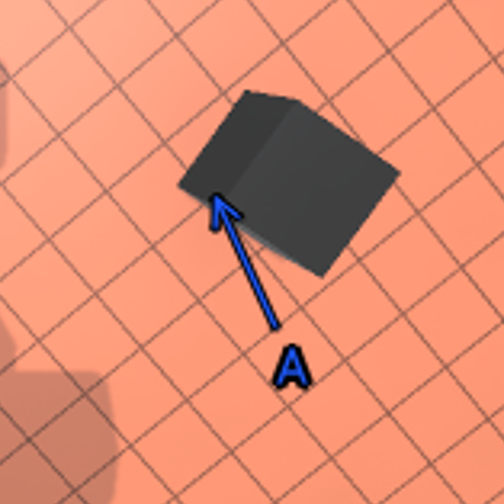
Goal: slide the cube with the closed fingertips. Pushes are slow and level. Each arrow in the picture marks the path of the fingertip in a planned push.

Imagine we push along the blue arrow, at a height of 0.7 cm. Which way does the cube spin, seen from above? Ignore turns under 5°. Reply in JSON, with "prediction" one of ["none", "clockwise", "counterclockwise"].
{"prediction": "clockwise"}
